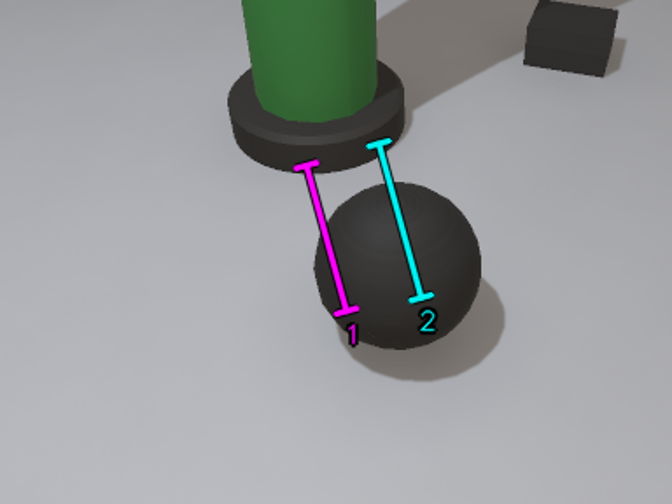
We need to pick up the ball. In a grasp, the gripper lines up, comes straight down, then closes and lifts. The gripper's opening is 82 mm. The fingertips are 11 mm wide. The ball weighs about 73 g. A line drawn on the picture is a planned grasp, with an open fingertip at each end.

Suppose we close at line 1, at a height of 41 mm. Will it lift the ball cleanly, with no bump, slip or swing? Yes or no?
No
